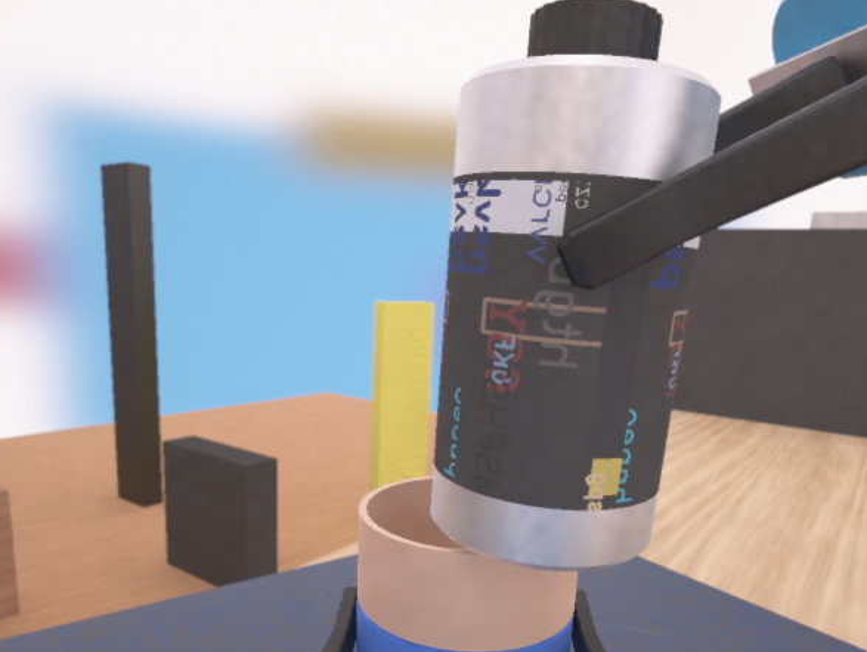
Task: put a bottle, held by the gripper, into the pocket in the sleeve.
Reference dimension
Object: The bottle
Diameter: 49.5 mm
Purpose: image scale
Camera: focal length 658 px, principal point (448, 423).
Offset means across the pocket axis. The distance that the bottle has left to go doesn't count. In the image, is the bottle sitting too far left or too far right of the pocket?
Right
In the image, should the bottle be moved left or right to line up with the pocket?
Left
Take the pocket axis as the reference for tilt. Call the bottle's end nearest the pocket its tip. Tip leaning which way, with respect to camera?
Away from the camera.
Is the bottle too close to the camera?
Yes.
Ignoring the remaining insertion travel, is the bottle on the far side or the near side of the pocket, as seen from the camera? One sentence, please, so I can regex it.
It is on the near side.
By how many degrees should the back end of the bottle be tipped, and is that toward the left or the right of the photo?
2°, toward the left.
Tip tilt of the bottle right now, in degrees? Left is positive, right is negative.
+2°
